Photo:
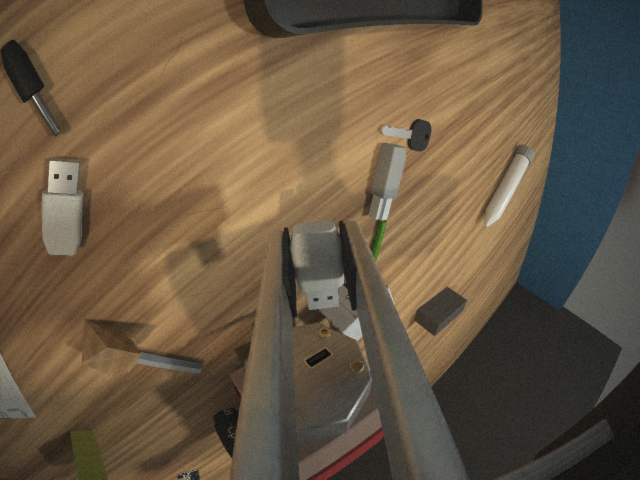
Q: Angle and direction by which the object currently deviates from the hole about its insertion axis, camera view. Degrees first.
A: 31° clockwise
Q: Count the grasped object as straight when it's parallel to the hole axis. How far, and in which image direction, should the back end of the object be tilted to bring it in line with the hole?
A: 3° to the right
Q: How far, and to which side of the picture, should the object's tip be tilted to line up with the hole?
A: 3° to the left
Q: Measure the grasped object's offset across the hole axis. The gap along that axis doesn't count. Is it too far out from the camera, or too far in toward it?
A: Too far in toward the camera, 3 mm.
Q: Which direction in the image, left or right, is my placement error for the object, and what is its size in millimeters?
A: Right, 4 mm
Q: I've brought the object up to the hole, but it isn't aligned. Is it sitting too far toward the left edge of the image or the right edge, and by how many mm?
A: The right edge, 4 mm
